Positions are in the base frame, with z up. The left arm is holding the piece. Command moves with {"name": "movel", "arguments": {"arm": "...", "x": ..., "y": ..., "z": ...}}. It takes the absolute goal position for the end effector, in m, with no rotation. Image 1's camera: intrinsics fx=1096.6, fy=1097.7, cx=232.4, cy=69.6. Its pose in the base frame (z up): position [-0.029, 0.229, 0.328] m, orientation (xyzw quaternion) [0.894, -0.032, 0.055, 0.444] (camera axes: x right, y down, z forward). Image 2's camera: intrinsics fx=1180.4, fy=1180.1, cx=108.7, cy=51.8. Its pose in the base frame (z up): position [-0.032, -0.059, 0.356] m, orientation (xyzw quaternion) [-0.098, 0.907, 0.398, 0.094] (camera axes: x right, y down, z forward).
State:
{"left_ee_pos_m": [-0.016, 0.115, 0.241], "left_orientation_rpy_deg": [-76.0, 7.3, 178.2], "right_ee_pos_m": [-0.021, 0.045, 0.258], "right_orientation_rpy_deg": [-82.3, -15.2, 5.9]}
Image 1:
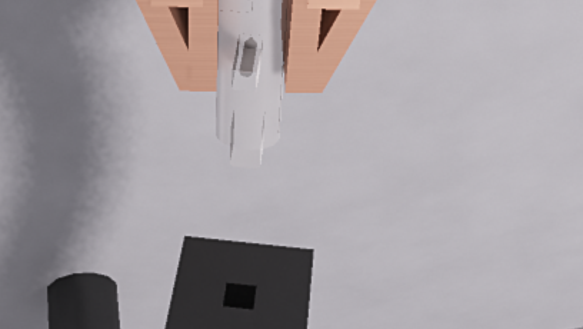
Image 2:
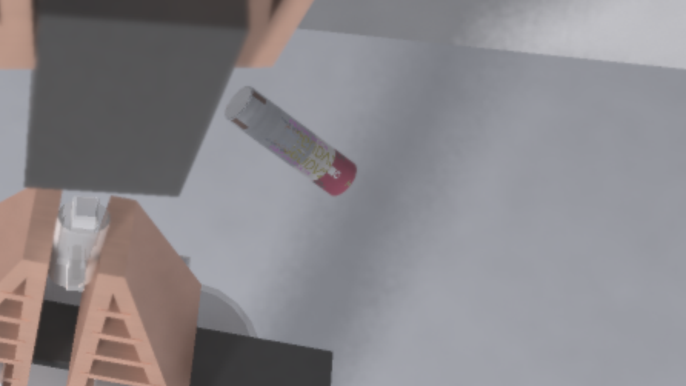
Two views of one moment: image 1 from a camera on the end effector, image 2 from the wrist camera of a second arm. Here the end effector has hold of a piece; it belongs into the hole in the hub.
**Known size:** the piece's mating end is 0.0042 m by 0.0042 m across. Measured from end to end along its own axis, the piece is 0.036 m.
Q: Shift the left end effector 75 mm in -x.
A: {"name": "movel", "arguments": {"arm": "left", "x": -0.091, "y": 0.115, "z": 0.241}}

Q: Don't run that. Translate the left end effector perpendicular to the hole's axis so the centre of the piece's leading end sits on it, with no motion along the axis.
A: {"name": "movel", "arguments": {"arm": "left", "x": -0.016, "y": 0.115, "z": 0.241}}
